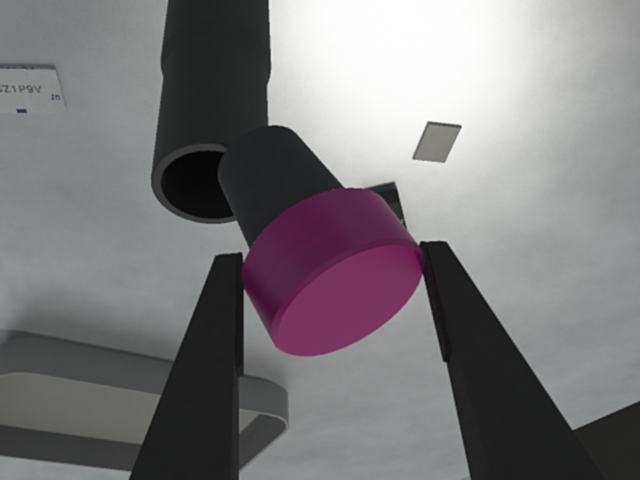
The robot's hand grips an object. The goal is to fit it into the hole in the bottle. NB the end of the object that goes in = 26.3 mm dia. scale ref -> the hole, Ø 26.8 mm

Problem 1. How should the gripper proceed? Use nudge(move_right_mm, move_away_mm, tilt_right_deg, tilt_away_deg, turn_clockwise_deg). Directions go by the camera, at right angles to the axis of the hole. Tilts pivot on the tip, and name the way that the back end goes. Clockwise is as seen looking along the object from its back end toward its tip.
nudge(-12.6, 17.0, -23, 2, 0)
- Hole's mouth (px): (211, 186)
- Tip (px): (260, 162)
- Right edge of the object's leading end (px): (301, 151)
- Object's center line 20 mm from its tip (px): (296, 217)
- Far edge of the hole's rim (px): (211, 219)
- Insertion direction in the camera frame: [-0.07, -0.77, 0.63]
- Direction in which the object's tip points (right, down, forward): [-0.46, -0.70, 0.55]
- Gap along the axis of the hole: 8 mm
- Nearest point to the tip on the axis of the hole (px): (210, 207)
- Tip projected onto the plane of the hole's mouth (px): (260, 141)
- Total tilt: 23 deg
